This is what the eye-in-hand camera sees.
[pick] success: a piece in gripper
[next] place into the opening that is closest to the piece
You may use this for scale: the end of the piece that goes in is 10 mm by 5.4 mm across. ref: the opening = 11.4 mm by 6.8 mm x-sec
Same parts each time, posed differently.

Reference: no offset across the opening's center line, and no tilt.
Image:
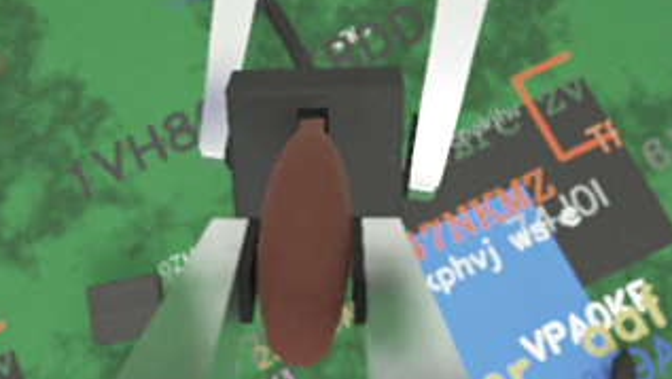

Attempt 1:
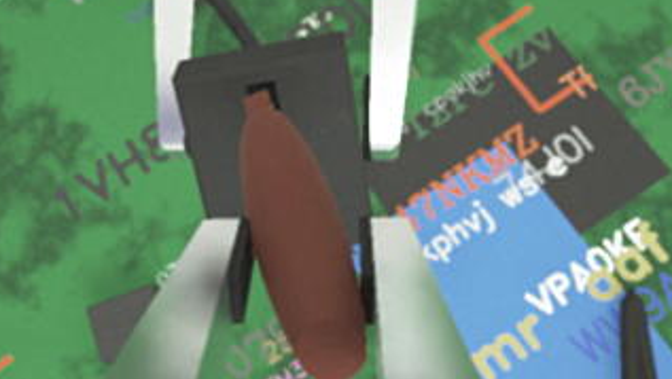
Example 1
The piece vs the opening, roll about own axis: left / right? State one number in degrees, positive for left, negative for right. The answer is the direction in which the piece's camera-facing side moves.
10

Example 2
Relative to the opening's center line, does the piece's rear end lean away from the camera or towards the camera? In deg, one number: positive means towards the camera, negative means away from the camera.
-9

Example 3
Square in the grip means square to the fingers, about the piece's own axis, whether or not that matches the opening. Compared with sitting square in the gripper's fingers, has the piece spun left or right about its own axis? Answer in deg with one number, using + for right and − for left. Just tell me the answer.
-16

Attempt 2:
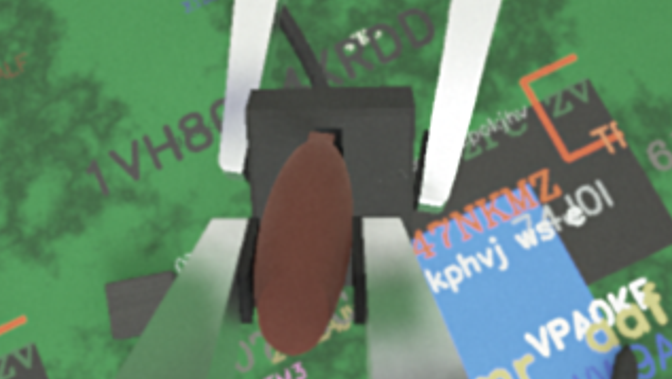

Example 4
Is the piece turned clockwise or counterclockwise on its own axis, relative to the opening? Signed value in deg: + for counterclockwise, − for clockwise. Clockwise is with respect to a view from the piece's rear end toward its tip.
-7

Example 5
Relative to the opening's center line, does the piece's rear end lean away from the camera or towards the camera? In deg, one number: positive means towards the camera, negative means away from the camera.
6

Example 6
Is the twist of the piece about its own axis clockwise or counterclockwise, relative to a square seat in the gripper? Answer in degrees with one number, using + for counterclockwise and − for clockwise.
-7

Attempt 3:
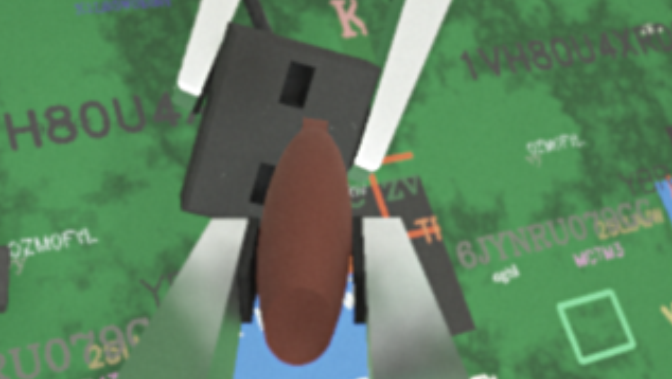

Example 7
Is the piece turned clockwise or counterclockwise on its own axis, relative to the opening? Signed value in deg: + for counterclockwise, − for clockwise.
10

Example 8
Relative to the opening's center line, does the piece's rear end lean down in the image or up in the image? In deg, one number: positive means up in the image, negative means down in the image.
-9

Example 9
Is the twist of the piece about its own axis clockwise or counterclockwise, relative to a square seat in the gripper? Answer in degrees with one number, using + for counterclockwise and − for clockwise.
-9

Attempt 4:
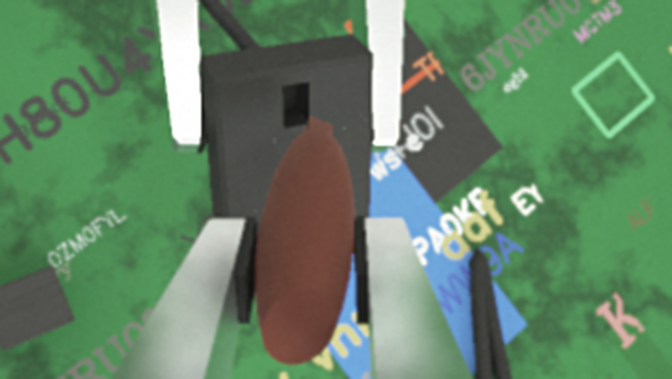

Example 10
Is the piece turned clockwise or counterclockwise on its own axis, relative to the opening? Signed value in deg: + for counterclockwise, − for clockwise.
-24

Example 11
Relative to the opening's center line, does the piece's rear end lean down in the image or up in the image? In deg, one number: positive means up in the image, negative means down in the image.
4

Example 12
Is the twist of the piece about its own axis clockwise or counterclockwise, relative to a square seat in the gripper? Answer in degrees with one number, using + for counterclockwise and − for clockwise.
-24

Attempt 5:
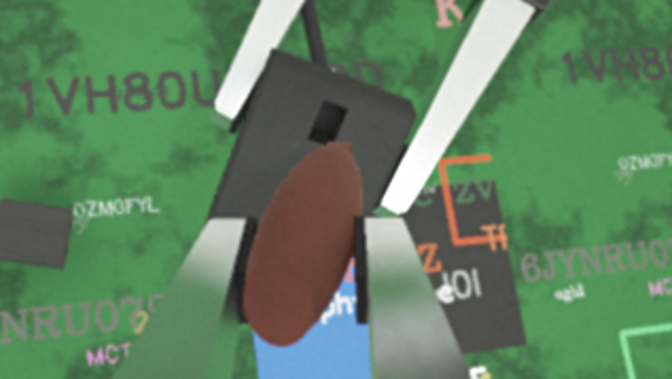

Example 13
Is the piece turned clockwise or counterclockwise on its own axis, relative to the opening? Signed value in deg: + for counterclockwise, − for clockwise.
23

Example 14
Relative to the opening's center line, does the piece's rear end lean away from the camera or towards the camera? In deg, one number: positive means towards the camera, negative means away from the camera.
4

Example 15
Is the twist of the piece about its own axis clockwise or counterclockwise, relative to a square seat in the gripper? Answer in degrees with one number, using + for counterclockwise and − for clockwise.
0
